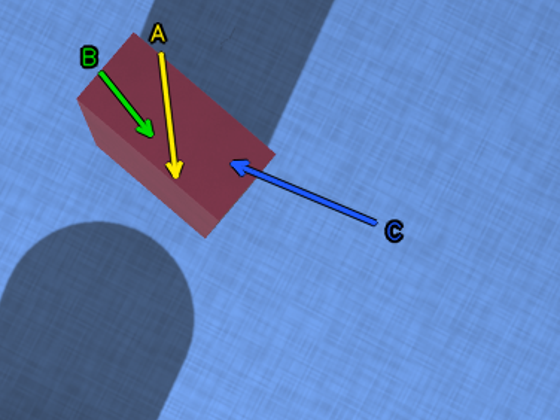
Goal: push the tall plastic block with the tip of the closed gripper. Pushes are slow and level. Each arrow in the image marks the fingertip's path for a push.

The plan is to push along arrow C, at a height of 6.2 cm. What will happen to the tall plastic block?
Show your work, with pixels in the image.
The push goes from (374, 222) to (233, 163).
In the image, it goes mostly left.
The center of mass is at (174, 149). Projected to the push's height, it's at (174, 140).
The push's line passes through the center of mass.
Pushing left, through the center of mass, slides it with almost no turn.
Answer: It slides along with almost no turn.
